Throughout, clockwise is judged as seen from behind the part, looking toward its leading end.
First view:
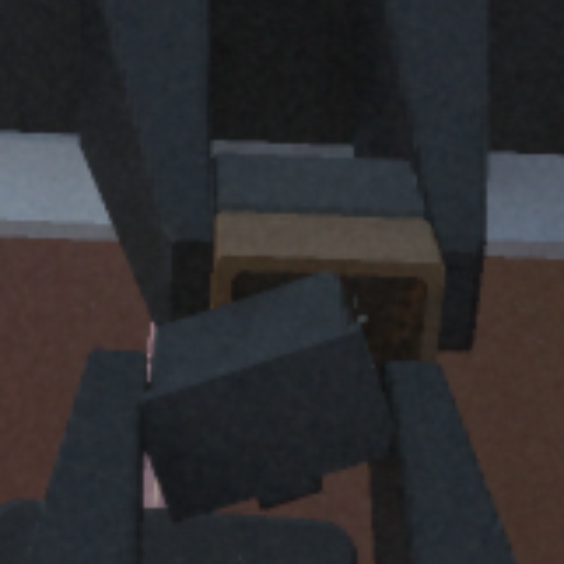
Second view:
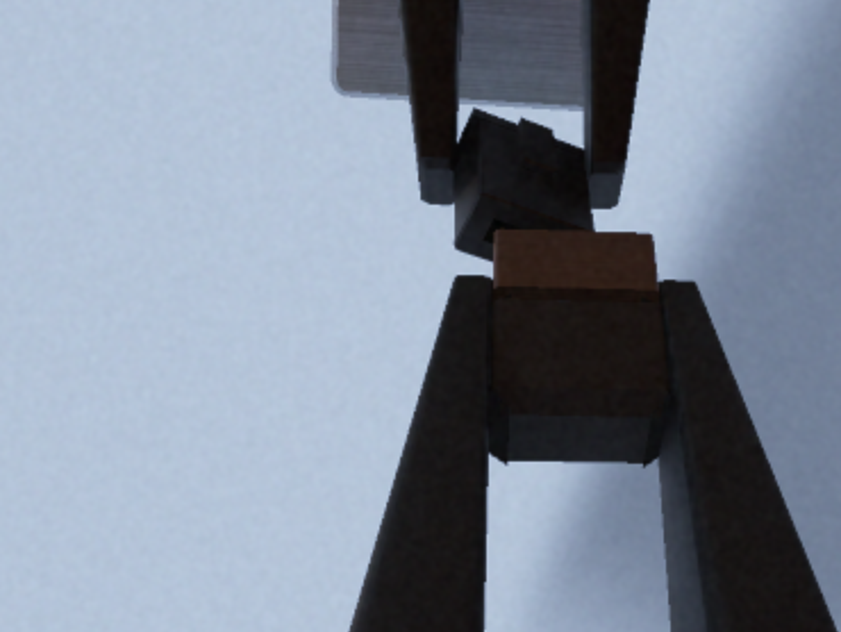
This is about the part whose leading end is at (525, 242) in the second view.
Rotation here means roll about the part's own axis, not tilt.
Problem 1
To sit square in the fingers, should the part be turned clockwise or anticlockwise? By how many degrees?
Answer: 22° clockwise
